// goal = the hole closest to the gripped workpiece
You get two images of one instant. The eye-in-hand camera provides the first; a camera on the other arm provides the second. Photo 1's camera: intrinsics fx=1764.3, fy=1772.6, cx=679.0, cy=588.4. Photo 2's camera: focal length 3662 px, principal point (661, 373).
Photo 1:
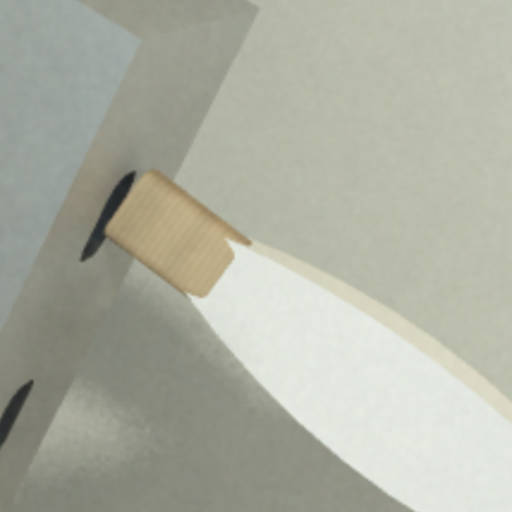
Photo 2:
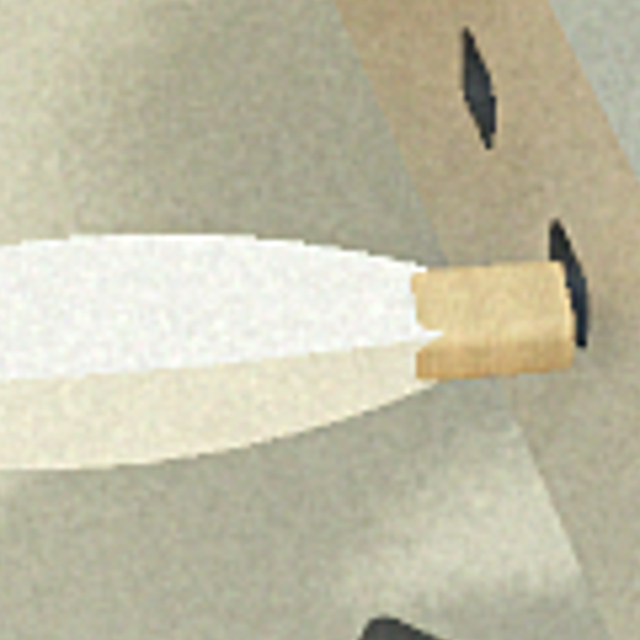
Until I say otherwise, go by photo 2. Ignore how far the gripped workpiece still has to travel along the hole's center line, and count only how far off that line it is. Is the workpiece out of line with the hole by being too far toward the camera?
Yes
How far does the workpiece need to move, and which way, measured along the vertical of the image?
1.8 mm toward the top
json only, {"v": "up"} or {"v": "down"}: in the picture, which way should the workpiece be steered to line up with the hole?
{"v": "up"}
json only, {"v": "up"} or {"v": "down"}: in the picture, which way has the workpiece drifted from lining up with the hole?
{"v": "down"}
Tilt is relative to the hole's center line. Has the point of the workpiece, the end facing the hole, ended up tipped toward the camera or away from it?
Toward the camera
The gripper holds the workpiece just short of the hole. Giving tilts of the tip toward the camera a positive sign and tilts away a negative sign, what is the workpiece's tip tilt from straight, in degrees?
+6°
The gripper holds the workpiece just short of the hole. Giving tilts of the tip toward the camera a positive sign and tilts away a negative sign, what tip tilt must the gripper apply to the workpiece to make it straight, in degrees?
-6°
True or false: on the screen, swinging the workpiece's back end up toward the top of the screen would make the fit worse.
True
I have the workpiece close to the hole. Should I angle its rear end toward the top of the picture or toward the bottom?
Bottom
